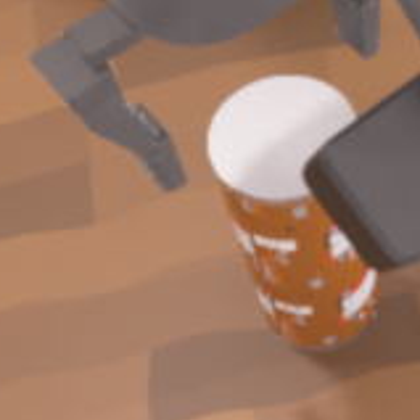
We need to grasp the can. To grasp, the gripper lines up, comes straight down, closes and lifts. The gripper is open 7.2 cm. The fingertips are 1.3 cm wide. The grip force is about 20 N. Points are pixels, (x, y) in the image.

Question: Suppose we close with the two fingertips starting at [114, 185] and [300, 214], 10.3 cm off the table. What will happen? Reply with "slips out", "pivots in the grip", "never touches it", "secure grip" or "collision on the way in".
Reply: collision on the way in
